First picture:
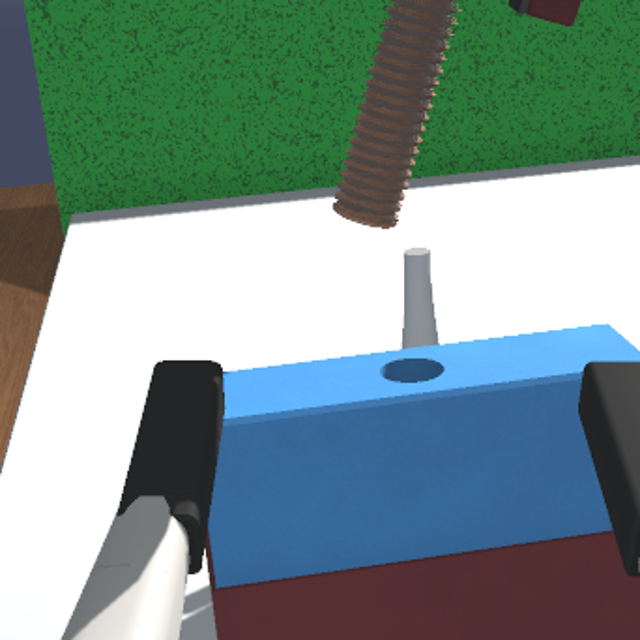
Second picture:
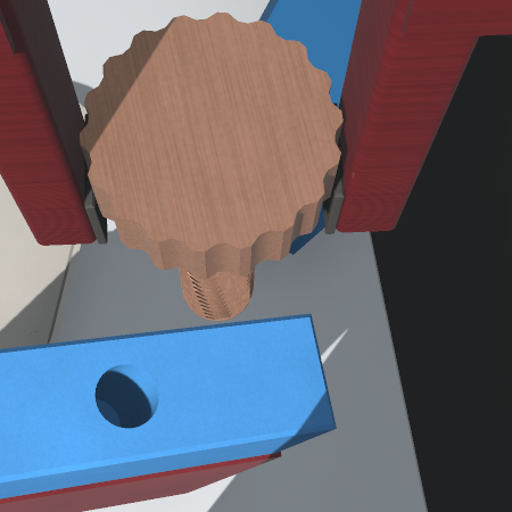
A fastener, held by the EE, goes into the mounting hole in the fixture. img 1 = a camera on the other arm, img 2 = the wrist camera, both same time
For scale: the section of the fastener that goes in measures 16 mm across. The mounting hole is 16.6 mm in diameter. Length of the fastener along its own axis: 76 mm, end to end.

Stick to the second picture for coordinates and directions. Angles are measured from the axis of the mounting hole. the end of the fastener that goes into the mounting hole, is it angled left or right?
right
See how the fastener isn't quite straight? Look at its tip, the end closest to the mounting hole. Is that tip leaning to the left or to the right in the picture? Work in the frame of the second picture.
Right
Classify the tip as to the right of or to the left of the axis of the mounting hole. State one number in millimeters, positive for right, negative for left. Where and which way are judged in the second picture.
+9.8
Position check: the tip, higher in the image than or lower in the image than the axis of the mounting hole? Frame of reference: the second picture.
Higher
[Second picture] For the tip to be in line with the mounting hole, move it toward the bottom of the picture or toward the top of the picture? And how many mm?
Down, 15.8 mm
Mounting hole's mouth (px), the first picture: x=411, y=370
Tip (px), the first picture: x=363, y=216
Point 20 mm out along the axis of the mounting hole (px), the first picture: x=408, y=295
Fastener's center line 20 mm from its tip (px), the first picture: x=388, y=130
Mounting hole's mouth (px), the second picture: x=127, y=396
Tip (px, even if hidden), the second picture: x=218, y=288
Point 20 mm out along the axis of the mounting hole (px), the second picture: x=146, y=379
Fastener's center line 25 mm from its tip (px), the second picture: x=216, y=249
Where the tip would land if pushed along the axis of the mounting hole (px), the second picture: x=164, y=339
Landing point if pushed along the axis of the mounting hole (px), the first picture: x=373, y=396
